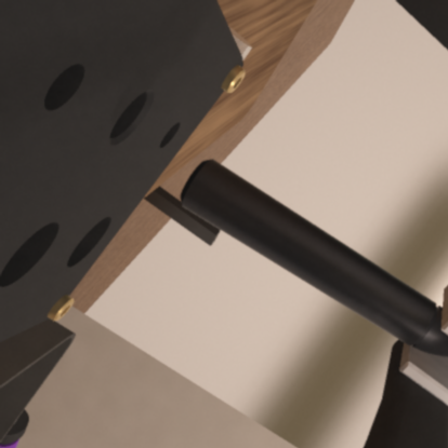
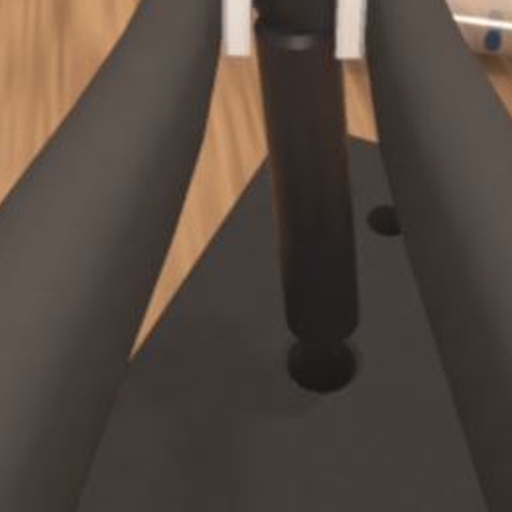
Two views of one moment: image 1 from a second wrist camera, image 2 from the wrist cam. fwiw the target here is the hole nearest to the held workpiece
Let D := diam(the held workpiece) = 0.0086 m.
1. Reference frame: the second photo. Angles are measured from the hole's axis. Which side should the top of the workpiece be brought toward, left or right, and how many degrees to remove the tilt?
Right, 5°
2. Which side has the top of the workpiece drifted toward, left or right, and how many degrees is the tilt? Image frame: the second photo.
Left, 5°
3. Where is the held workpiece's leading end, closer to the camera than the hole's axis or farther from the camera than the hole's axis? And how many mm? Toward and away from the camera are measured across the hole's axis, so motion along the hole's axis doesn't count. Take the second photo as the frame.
Closer, 4.8 mm
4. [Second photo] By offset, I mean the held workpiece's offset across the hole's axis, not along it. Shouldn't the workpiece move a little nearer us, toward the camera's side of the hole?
No
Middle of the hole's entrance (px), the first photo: (132, 118)
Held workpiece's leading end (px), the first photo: (193, 179)
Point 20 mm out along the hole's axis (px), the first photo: (243, 201)
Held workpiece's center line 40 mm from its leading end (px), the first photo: (411, 317)
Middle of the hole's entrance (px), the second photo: (321, 358)
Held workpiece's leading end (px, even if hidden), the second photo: (323, 320)
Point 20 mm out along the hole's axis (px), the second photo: (326, 244)
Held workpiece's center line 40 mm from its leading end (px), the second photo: (298, 41)
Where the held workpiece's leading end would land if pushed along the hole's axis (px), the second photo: (320, 391)
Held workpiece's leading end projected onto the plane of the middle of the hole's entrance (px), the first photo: (116, 123)
